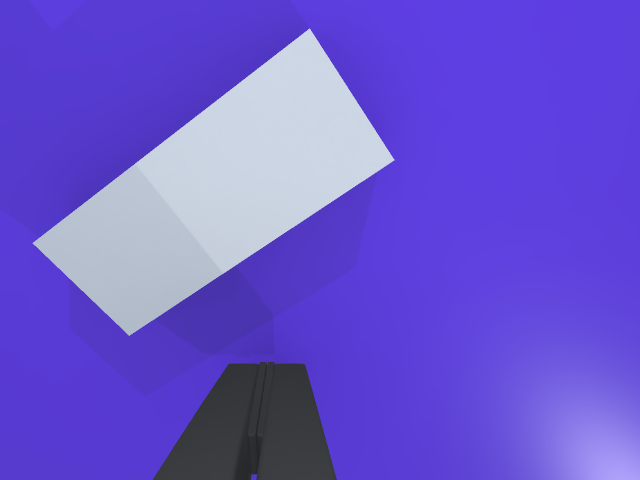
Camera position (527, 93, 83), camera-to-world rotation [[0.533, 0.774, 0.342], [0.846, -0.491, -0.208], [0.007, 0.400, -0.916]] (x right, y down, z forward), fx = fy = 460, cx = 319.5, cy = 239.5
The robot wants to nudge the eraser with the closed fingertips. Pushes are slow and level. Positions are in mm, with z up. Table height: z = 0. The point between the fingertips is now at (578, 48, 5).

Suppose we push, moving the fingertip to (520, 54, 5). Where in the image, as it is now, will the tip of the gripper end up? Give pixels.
(103, 136)

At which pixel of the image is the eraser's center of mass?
(214, 191)

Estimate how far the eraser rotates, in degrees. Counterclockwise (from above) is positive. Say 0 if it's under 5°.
-60

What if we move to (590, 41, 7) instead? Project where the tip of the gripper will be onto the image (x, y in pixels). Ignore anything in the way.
(272, 439)

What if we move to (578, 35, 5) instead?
(218, 405)

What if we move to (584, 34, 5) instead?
(231, 426)
